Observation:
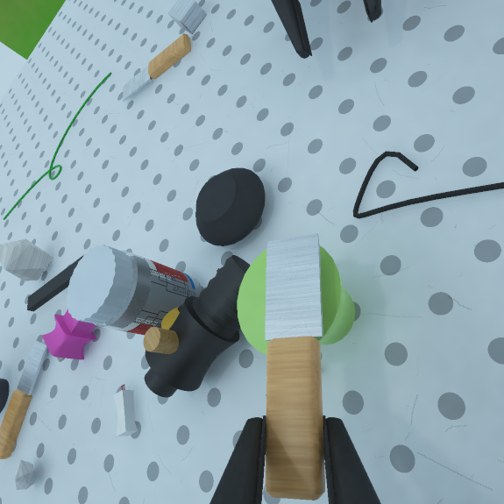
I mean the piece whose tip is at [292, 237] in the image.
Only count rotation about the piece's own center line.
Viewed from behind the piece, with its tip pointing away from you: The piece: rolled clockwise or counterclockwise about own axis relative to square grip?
Counterclockwise
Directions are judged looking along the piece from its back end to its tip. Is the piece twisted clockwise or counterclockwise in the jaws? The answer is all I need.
Counterclockwise
